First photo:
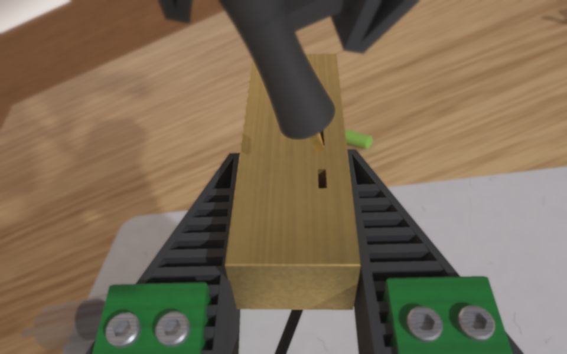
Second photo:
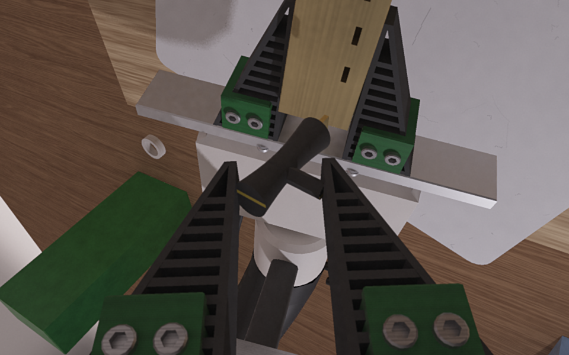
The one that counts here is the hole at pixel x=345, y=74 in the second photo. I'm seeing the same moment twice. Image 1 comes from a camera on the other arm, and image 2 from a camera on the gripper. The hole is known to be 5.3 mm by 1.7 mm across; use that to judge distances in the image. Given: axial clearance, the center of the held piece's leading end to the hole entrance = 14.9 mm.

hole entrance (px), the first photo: (322, 178)
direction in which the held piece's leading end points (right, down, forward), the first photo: [0.38, 0.64, 0.67]

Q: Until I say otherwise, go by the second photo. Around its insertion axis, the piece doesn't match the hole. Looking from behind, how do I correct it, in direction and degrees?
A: Clockwise by 8°

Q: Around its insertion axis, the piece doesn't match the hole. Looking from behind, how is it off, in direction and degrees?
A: Counter-clockwise by 8°
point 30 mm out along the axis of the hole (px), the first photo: (328, 41)
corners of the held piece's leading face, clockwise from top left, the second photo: (324, 114), (329, 115), (327, 130), (323, 128)

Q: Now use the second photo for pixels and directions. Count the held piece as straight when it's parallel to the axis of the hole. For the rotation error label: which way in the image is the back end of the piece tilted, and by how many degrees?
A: Left, 20°

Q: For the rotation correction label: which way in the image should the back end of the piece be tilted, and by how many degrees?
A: Right, 20°
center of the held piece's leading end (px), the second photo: (326, 122)
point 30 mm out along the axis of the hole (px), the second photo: (324, 147)

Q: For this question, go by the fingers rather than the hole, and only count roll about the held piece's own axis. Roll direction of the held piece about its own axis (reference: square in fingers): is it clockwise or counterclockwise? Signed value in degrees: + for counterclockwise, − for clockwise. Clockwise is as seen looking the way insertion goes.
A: -2

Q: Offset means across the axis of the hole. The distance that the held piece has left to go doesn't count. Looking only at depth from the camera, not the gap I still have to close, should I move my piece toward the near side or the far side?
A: Toward the near side.
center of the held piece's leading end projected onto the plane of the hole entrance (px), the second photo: (336, 89)
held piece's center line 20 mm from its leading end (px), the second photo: (284, 164)
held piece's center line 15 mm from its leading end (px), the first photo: (284, 69)
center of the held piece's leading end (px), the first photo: (318, 142)
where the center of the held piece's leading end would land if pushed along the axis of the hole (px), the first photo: (316, 200)
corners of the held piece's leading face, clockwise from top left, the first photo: (312, 134), (319, 131), (324, 150), (317, 153)

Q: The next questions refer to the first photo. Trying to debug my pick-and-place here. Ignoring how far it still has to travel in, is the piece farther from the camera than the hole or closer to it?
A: Closer

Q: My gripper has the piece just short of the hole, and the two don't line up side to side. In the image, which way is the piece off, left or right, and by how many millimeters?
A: Left, 1.0 mm

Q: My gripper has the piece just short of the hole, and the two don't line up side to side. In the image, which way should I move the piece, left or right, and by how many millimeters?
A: Right, 1.0 mm

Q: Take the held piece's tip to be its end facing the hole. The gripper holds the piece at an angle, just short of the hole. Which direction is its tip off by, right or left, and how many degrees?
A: Right, 20 degrees

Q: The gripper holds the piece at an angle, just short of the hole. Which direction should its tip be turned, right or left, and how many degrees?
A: Left, 20 degrees
